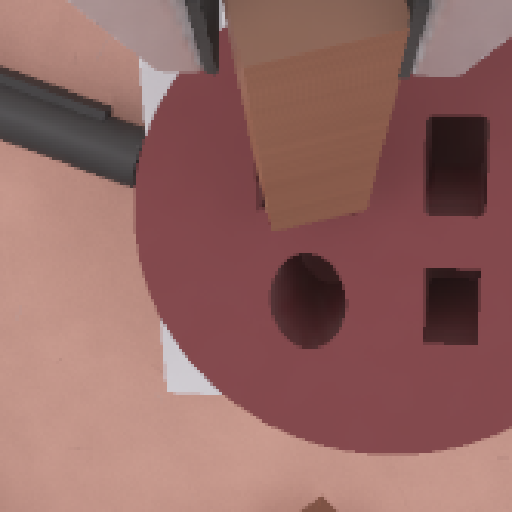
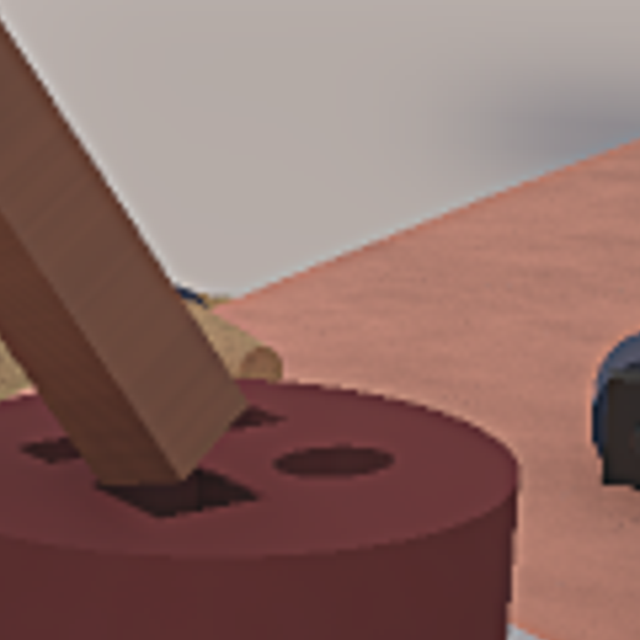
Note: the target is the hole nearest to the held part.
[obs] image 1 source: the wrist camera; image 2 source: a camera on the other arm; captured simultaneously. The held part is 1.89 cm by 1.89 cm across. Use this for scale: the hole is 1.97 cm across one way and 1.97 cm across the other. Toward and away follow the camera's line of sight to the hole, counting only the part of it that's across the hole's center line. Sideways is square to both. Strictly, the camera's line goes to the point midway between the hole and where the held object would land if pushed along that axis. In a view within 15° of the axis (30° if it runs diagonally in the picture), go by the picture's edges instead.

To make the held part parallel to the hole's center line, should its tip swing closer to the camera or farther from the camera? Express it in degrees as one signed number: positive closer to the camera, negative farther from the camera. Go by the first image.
31

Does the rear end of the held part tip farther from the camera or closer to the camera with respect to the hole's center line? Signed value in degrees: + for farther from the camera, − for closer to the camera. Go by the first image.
-31

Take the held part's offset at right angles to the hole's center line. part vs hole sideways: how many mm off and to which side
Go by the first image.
1.6 mm, right

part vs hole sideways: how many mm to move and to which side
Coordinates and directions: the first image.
1.6 mm, left

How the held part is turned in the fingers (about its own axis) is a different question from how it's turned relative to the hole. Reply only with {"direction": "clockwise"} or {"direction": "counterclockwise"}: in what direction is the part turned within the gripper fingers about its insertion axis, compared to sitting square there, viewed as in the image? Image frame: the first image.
{"direction": "counterclockwise"}

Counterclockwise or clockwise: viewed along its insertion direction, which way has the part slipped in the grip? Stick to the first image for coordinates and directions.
It has slipped counterclockwise in the grip.

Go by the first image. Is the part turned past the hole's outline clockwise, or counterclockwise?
counterclockwise

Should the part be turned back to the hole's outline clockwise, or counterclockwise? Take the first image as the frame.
clockwise
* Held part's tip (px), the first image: (308, 175)
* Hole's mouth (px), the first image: (304, 164)
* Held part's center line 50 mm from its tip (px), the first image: (307, 88)
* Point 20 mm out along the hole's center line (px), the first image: (288, 193)
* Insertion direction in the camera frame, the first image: [0.16, -0.38, 0.91]
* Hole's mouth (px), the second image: (180, 490)
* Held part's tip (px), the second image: (175, 445)
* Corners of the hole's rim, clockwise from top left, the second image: (94, 484), (198, 465), (267, 496), (160, 517)
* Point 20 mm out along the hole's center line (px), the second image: (180, 367)
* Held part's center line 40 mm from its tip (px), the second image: (39, 240)
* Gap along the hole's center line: 7.0 mm
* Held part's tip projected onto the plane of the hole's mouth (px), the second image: (175, 487)
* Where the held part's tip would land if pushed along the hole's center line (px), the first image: (313, 165)
